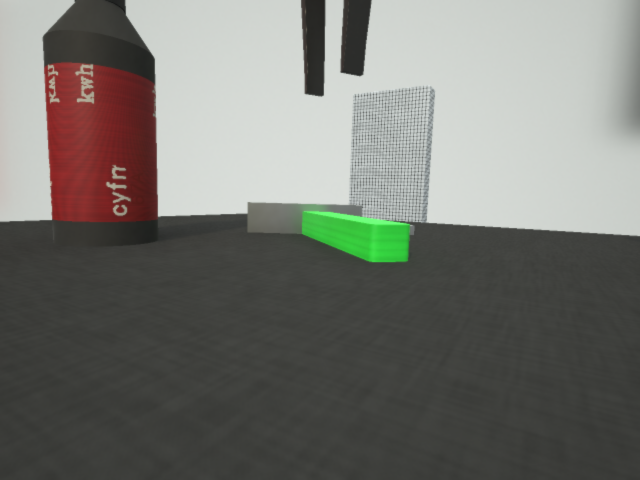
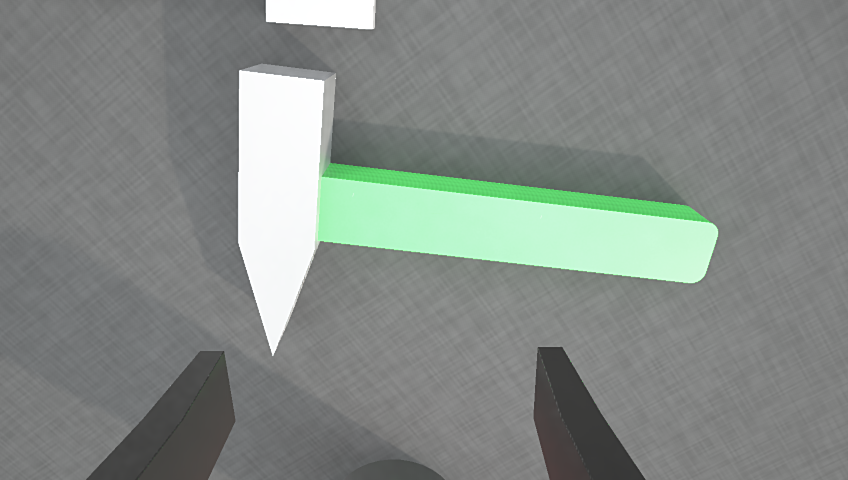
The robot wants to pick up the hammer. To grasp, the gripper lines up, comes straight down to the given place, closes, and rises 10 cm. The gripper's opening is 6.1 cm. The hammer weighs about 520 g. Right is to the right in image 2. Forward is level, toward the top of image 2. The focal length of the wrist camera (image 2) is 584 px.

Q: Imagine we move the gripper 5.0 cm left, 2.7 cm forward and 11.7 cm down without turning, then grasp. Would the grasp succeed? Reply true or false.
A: true

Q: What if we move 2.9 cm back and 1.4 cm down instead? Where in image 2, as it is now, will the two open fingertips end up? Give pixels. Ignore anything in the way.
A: (263, 454) and (516, 451)

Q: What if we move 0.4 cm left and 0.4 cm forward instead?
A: (205, 370) and (514, 366)

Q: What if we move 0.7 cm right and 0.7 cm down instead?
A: (273, 366) and (561, 363)

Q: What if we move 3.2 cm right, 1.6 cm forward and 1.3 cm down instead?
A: (390, 288) and (680, 284)
